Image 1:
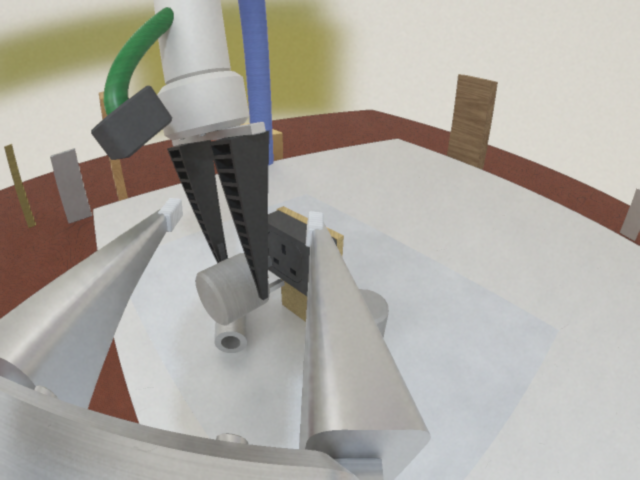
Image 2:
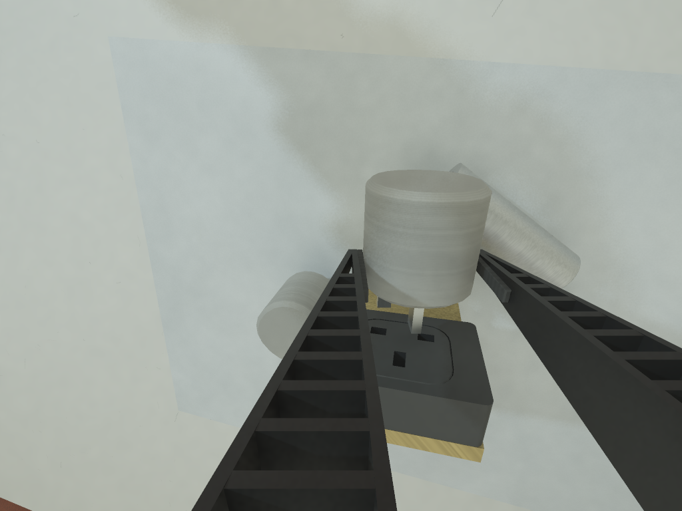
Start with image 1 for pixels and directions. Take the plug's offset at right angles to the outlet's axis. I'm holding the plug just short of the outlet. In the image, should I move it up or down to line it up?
up
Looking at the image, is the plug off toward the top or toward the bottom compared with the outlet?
It's off toward the bottom of the image.
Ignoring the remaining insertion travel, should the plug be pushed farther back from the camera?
No.
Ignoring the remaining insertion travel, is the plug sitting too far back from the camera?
Yes.
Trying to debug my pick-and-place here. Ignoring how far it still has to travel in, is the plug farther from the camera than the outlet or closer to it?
Farther
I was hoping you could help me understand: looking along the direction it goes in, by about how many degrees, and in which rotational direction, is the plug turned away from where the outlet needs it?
13° counterclockwise
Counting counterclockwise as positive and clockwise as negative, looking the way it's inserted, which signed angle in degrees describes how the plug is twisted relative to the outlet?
13°
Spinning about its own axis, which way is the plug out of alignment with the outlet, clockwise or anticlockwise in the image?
It's out anticlockwise.
